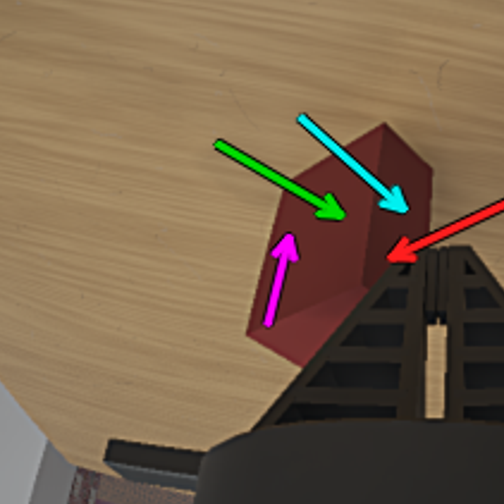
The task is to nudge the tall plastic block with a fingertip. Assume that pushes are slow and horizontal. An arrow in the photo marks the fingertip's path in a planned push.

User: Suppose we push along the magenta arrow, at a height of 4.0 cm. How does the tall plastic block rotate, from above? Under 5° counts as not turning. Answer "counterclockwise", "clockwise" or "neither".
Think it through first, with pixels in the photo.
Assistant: The push goes from (268, 323) to (289, 237).
In the photo, it goes mostly up.
The center of mass is at (344, 247). Projected to the push's height, it's at (341, 265).
The push's line passes left of the center of mass.
Pushing up, left of the center of mass, turns it clockwise.
Answer: clockwise
